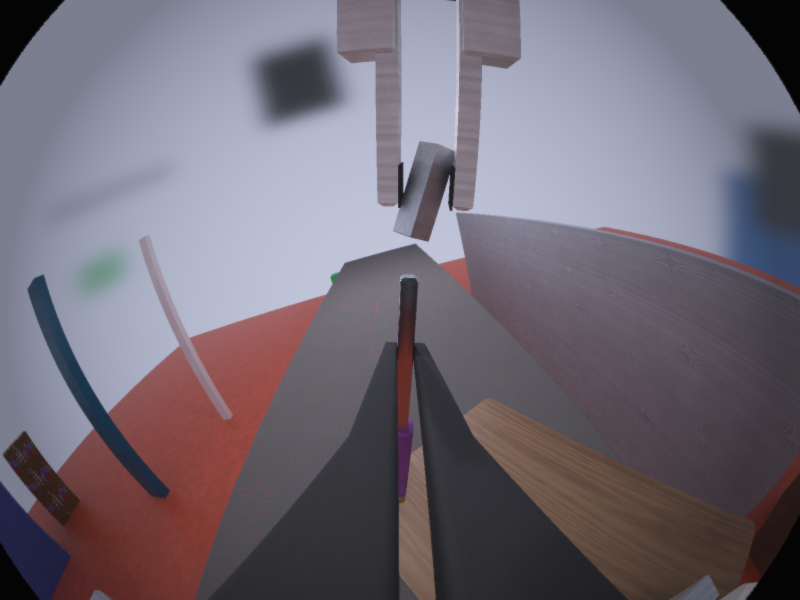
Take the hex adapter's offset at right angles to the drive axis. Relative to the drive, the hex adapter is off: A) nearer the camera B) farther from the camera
B
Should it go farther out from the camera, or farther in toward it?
Farther in toward the camera, 4.4 mm.
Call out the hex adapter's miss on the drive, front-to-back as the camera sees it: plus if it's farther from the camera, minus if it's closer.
+4.4 mm
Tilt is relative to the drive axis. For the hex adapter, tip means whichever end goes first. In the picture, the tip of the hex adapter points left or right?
left
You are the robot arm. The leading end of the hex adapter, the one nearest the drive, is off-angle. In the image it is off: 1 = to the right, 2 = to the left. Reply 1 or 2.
2
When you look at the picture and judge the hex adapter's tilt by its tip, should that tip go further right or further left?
The tip should go further right.
